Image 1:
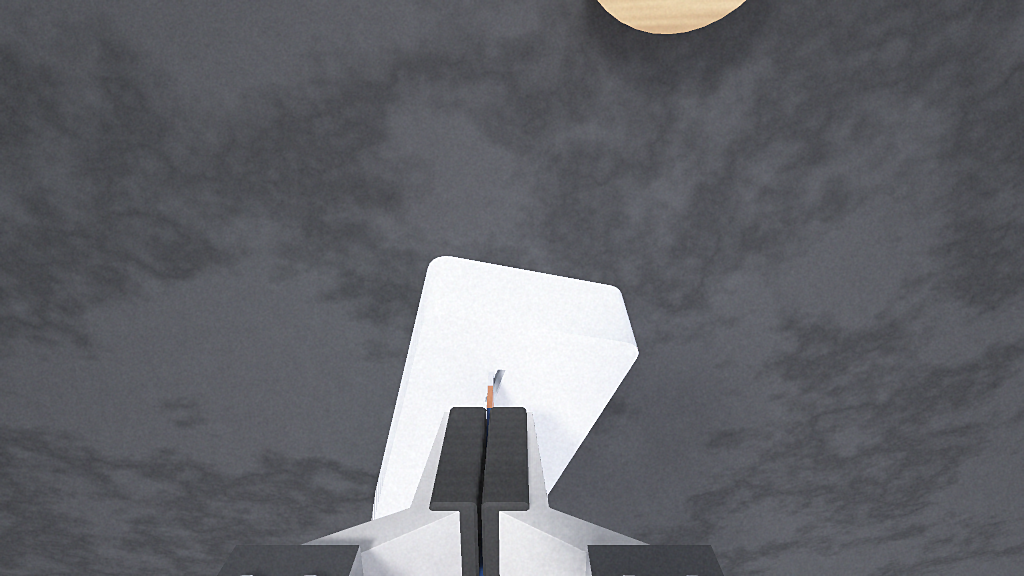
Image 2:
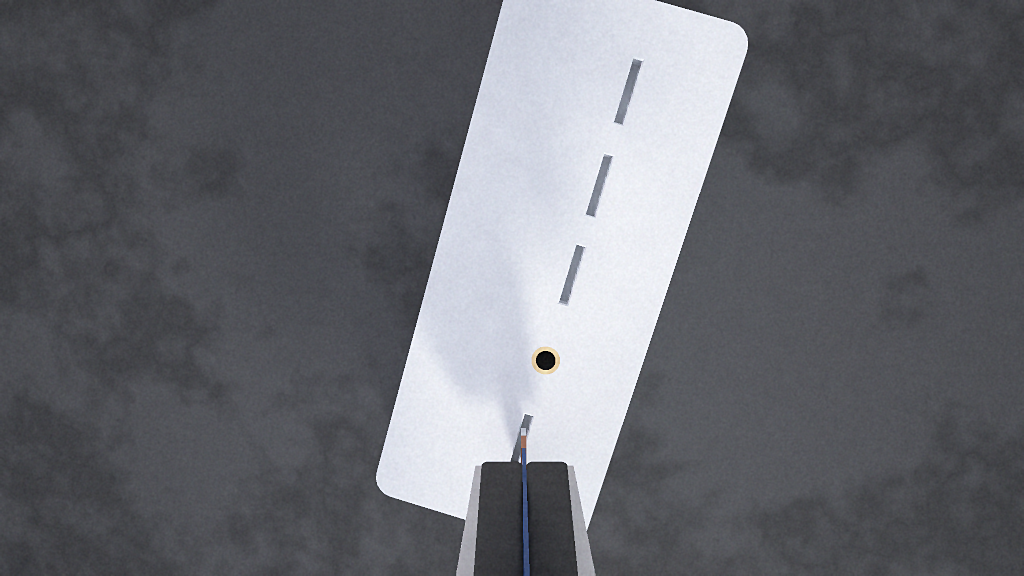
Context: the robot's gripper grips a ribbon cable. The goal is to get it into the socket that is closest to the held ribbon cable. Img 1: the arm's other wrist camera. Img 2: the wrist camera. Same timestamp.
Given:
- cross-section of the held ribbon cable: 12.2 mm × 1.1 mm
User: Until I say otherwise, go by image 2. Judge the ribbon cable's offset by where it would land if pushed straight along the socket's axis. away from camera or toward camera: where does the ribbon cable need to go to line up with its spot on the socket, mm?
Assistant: toward camera, 2.0 mm
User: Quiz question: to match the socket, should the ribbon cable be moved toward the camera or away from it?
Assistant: Toward it
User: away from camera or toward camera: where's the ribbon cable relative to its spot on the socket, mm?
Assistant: away from camera, 2.0 mm
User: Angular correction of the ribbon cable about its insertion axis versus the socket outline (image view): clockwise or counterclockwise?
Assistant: clockwise
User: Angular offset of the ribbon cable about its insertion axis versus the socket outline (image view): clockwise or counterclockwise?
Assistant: counterclockwise
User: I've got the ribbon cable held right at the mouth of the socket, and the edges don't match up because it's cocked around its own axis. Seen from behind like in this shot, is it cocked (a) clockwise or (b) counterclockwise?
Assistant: b
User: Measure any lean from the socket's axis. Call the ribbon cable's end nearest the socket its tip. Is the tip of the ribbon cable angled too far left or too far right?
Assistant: Too far left
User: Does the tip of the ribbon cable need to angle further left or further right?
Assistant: Further right
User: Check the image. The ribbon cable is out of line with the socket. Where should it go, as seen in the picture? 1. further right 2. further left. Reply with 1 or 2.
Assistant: 2
